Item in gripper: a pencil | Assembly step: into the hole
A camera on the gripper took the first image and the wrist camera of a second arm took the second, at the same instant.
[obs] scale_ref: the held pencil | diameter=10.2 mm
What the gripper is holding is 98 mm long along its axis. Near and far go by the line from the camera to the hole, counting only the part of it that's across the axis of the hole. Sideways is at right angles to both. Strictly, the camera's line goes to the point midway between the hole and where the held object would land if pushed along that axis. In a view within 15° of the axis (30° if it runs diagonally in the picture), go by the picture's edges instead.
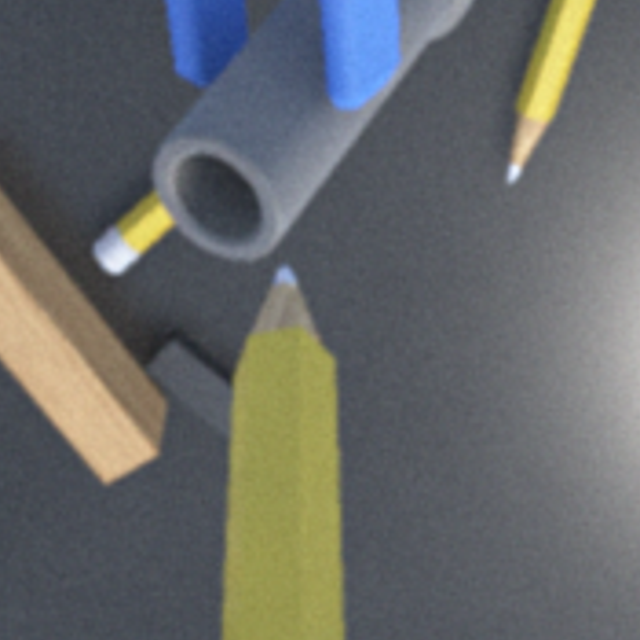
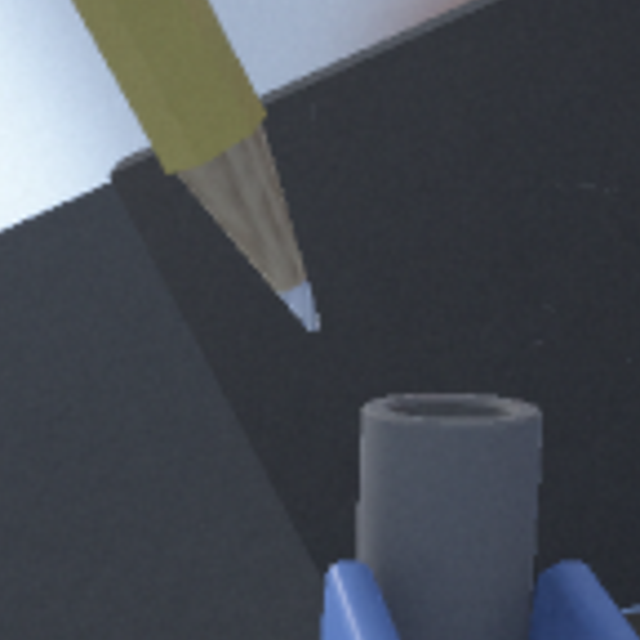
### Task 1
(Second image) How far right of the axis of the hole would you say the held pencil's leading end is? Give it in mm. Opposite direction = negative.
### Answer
-13
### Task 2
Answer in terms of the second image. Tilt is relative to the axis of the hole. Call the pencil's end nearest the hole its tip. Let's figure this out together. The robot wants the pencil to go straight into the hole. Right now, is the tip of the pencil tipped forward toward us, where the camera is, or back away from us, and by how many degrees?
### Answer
Back away from us, 16 degrees.
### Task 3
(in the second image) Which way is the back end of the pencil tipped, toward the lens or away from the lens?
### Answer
Toward the lens
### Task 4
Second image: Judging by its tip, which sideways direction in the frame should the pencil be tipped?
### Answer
Left
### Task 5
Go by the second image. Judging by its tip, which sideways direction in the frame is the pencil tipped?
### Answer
Right
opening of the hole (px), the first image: (214, 200)
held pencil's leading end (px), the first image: (284, 271)
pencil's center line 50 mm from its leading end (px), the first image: (282, 560)
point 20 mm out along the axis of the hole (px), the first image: (123, 316)
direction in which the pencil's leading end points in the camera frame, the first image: [0.01, -0.69, 0.72]
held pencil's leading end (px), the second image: (315, 328)
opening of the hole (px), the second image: (451, 407)
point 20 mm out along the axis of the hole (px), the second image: (461, 186)
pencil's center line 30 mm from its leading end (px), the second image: (159, 36)
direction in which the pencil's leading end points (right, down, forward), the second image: [0.51, 0.79, 0.34]
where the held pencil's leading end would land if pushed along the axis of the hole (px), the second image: (313, 406)
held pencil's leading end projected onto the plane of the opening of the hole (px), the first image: (316, 228)
